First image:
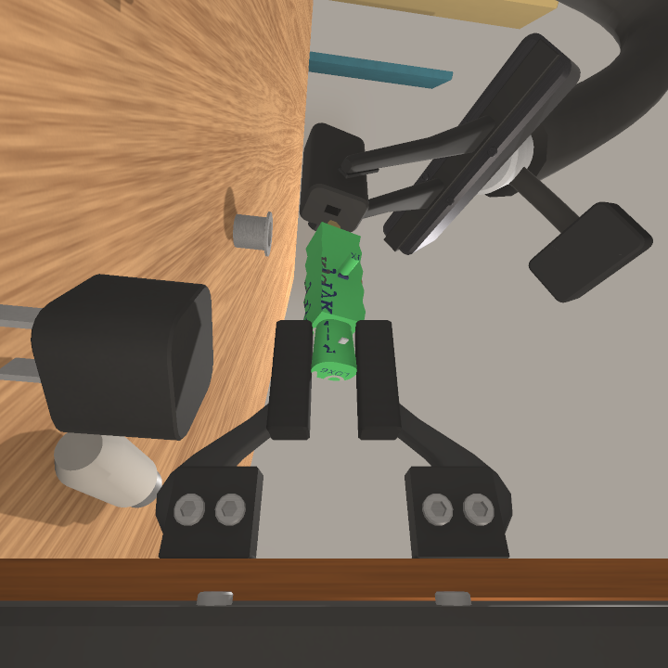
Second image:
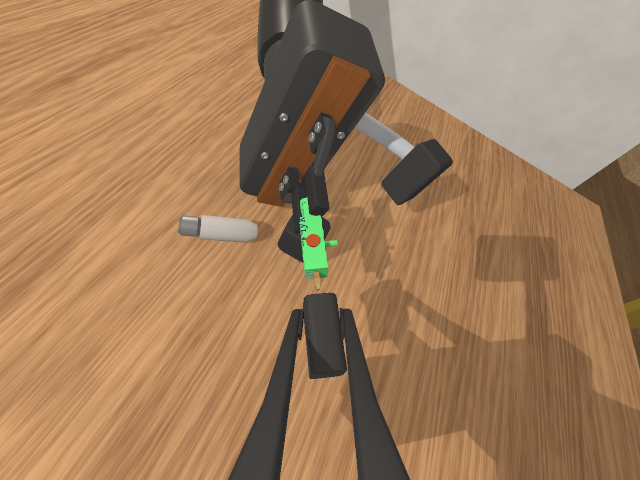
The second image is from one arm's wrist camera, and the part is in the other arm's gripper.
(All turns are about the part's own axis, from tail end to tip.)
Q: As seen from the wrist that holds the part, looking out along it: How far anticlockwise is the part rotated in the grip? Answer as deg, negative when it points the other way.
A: -26
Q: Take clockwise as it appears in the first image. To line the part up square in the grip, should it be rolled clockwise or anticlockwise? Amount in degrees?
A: 26 degrees anticlockwise
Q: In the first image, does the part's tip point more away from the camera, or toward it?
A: away
